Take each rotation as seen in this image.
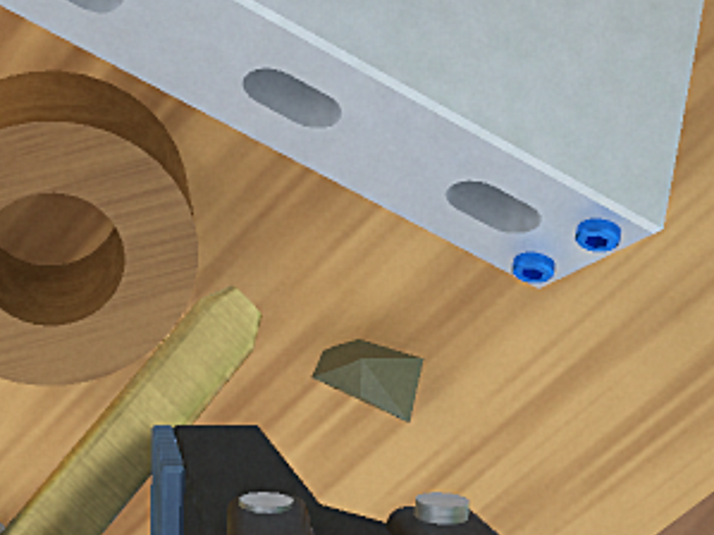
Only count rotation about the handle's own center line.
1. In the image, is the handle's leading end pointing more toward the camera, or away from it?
away
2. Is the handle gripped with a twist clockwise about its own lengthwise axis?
yes
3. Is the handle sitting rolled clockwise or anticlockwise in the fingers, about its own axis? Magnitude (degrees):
clockwise, 25°
